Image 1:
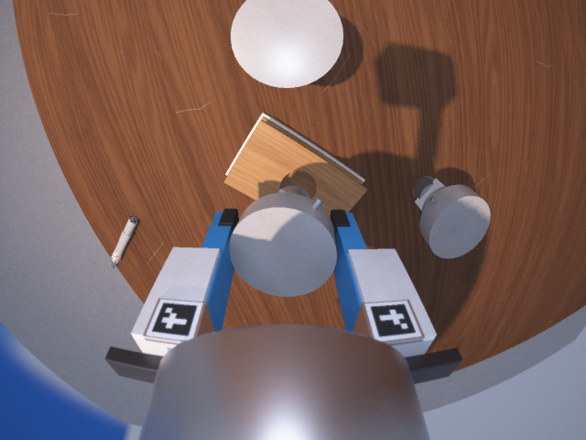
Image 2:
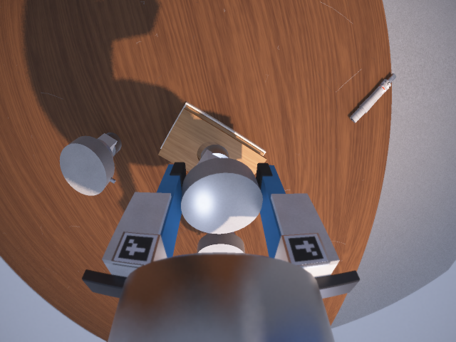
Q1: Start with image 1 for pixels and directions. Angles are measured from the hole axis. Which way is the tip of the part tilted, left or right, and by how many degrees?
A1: Right, 5.8 degrees

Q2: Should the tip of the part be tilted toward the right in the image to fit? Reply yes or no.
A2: no

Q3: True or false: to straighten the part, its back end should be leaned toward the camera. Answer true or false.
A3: false

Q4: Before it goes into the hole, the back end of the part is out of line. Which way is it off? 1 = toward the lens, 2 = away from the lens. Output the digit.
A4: 1

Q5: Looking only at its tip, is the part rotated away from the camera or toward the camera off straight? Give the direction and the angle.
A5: Away from the camera, 4.5°

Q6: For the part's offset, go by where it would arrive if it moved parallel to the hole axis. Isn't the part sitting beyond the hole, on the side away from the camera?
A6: Yes

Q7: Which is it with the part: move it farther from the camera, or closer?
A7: Move it closer to the camera, 3.7 mm.

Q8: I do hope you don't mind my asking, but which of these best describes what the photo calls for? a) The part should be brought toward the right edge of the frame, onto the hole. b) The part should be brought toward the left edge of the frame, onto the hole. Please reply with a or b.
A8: a

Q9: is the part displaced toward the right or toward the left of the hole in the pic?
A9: toward the left
